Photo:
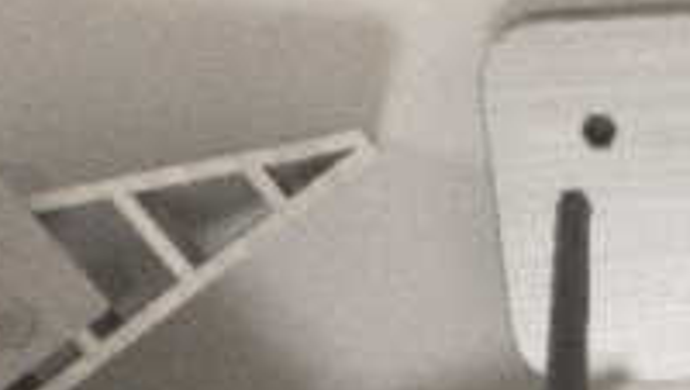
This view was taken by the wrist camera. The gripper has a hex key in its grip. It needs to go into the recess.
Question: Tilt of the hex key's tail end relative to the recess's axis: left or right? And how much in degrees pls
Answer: Right, 6°
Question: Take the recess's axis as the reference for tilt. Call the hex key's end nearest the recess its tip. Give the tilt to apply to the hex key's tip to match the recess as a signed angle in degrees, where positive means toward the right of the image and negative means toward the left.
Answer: +6°
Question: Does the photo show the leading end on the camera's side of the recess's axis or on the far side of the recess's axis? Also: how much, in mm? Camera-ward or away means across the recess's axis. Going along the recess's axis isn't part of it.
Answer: Camera's side, 1.3 mm
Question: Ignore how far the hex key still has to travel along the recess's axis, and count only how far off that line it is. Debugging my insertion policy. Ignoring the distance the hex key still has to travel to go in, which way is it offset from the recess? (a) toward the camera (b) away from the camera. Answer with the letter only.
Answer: a
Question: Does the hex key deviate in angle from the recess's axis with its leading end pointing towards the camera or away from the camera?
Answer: Towards
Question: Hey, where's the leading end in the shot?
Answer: (573, 202)
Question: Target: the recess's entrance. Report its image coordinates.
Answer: (599, 132)
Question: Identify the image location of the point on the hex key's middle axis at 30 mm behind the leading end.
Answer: (567, 356)
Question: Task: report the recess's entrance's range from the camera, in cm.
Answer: 17.8 cm
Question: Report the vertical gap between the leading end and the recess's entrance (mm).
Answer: 28.7 mm
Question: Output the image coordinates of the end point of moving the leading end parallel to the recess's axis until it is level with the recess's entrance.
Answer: (600, 119)
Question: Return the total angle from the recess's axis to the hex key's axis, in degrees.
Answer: 7°
